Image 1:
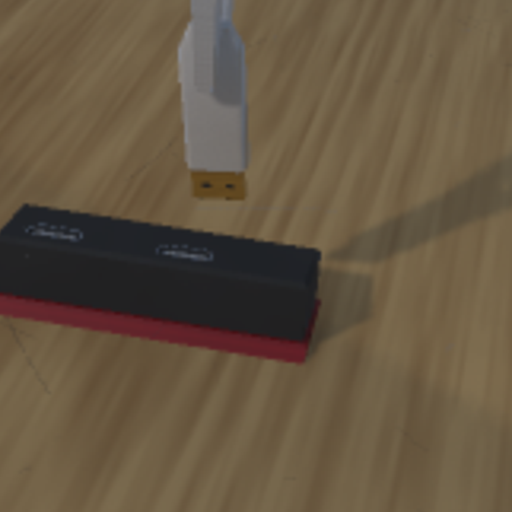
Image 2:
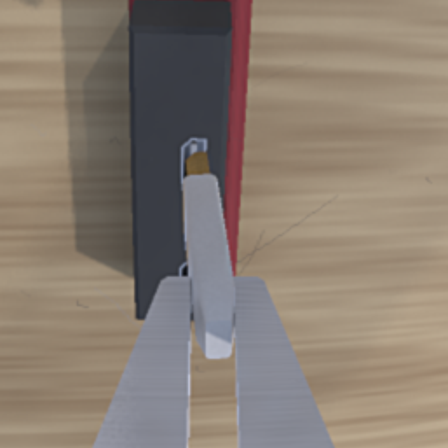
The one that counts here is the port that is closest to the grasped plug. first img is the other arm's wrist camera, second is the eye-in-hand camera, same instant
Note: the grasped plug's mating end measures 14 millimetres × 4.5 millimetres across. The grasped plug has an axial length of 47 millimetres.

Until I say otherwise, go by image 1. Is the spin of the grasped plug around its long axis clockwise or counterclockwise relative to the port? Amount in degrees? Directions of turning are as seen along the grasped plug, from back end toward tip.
2 degrees counterclockwise

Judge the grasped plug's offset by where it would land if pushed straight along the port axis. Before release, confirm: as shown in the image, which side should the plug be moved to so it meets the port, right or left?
Left

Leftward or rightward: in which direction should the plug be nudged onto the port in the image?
Leftward

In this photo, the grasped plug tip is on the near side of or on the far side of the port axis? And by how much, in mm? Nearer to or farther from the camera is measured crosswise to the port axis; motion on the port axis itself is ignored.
2.7 mm to the near side

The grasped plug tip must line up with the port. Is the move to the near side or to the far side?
Far side

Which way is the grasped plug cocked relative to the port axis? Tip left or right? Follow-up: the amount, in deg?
6 degrees right

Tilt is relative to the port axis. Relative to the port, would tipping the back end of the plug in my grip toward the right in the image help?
Yes

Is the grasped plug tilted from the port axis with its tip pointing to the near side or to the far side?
Far side

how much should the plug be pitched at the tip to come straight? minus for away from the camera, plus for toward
+4°
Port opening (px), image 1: (185, 252)
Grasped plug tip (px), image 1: (220, 195)
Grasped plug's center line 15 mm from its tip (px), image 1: (217, 144)
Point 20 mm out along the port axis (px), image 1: (187, 185)
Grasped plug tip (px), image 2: (196, 176)
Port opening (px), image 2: (193, 165)
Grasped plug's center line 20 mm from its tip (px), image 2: (204, 237)
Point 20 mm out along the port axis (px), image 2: (192, 213)
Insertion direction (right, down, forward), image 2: [0.00, -0.52, 0.85]
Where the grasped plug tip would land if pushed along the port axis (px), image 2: (197, 133)
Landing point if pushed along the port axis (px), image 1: (217, 258)

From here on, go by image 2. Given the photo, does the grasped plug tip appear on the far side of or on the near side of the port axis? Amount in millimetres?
9.2 mm to the near side

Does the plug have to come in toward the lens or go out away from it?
out

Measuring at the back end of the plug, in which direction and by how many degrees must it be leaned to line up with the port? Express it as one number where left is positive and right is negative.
+6°

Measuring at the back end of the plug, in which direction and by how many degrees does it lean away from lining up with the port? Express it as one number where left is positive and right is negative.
-6°
